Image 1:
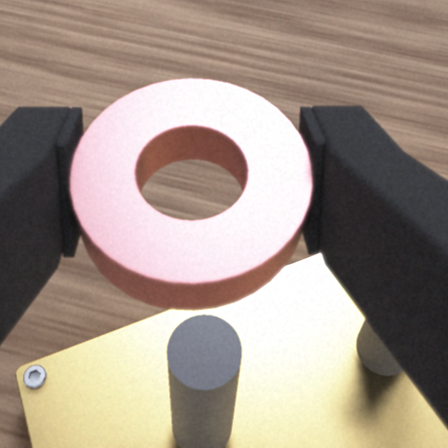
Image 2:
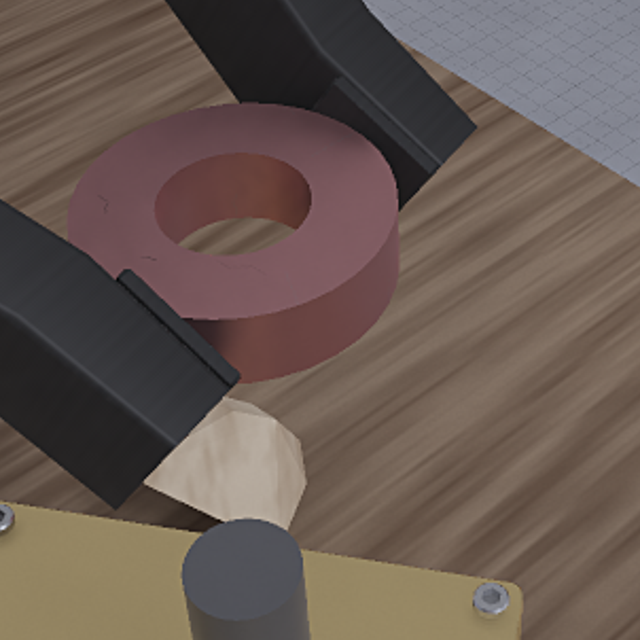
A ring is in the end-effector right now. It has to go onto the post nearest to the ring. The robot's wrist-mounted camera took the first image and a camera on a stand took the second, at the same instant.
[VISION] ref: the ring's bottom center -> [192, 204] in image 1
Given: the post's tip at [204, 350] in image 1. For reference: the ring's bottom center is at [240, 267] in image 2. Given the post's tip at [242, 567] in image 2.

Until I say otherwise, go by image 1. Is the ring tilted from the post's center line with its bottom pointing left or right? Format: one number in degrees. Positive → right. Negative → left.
0

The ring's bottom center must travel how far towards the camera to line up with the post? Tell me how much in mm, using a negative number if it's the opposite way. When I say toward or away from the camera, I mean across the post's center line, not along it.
3.7

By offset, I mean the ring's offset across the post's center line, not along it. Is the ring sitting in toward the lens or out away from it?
out

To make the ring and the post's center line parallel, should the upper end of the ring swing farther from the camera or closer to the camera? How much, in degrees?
0°

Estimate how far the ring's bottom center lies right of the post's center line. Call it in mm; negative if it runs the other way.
-2.9

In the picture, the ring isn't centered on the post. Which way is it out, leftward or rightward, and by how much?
Leftward, 2.9 mm

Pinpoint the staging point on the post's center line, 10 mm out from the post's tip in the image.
[205, 333]

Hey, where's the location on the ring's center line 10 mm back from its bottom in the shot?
[192, 171]

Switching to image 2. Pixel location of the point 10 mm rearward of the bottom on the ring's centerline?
[233, 204]

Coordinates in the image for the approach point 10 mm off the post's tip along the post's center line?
[236, 524]

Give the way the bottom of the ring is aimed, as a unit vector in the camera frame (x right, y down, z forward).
[0.02, 0.79, 0.62]

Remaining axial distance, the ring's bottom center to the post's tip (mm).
58.6 mm

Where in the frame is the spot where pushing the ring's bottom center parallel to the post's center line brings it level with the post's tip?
[274, 565]

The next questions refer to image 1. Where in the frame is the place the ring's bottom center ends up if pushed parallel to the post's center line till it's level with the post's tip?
[192, 334]

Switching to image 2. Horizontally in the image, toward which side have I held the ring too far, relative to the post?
The right.

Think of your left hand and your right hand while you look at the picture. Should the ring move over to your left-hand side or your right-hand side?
It should move over to the left-hand side.
